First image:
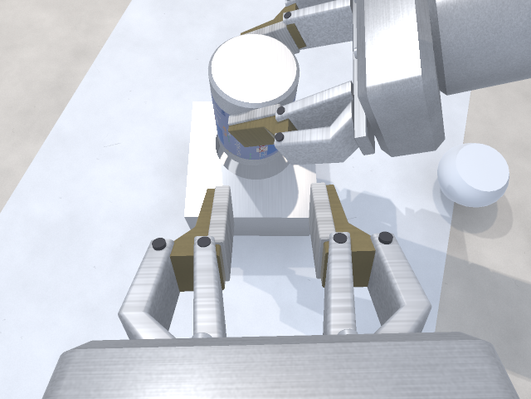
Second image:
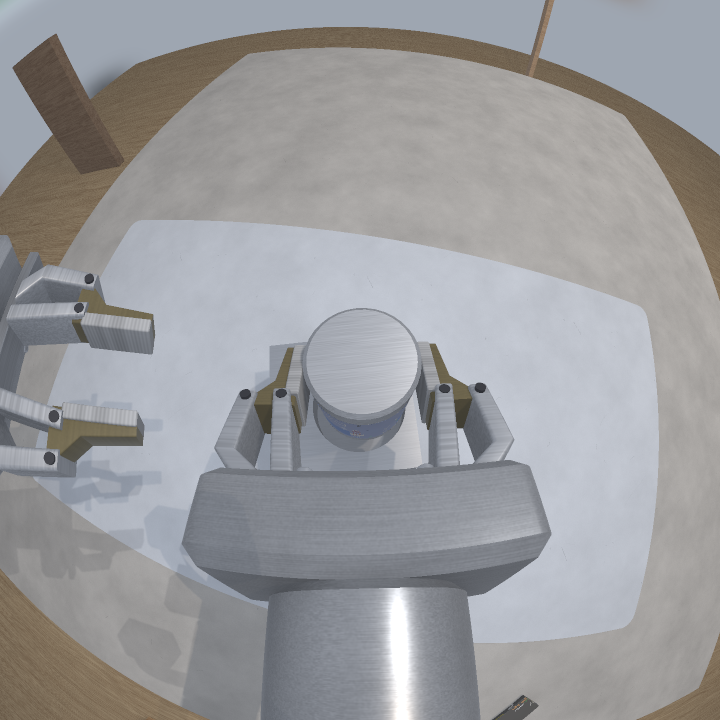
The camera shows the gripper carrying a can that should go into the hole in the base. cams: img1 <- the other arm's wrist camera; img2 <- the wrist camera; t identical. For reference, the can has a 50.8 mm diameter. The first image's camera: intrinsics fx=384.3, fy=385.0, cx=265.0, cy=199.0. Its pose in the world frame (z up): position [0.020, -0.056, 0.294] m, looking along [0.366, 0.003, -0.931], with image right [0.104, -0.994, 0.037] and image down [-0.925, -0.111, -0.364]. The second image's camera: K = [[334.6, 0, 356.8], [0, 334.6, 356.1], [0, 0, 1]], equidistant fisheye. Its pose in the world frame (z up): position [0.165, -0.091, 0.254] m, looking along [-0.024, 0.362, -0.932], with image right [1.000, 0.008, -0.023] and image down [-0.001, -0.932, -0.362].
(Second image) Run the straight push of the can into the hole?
Yes. It's lined up and straight, so push it straight in.
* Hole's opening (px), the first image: [255, 142]
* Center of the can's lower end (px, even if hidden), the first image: [253, 135]
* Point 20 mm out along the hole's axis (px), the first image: [256, 128]
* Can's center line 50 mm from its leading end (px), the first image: [253, 92]
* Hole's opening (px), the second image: [359, 405]
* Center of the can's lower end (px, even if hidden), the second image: [363, 400]
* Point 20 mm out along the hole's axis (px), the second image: [358, 398]
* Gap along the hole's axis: 6.0 mm
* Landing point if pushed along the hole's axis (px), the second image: [363, 402]
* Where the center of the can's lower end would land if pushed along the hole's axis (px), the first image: [253, 139]
